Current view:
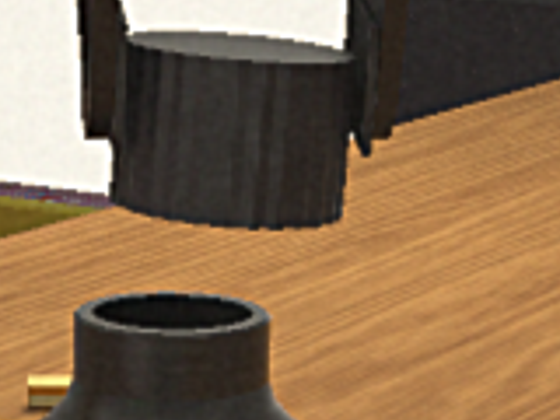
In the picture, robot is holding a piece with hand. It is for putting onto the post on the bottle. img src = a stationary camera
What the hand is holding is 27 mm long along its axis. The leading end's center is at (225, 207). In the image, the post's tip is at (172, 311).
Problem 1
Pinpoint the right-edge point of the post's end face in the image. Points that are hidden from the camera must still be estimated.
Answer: (267, 313)
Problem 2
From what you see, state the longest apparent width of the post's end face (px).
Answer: 189
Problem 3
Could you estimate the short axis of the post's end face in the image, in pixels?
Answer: 42
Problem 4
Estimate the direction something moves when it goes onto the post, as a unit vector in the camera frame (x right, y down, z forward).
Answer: [-0.03, 0.99, 0.15]
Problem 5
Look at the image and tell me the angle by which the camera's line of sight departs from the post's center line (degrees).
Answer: 77
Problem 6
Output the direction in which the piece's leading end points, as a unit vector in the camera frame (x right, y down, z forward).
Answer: [-0.09, 0.99, 0.13]
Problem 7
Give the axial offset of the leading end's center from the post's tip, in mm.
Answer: 17
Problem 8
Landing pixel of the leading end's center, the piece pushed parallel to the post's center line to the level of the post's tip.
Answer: (223, 310)
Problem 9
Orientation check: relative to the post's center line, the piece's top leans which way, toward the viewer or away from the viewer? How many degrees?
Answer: 1° away
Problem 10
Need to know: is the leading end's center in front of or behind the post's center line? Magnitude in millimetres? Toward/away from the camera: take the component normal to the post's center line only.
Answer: Hard to tell from this view: probably between 1 mm in front and 11 mm behind. I'd look again from closer, or from another side.
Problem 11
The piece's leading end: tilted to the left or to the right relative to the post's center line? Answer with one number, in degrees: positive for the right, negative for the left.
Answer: -3
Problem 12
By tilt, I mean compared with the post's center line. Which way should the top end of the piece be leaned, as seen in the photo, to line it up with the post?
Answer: Left
